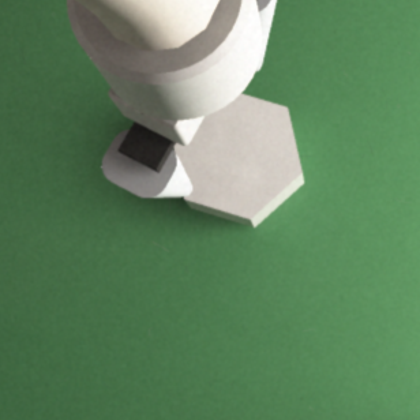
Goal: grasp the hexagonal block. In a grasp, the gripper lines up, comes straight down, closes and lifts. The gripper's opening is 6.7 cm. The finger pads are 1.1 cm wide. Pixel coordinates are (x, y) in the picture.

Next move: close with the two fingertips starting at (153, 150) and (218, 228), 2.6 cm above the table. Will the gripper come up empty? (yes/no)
yes
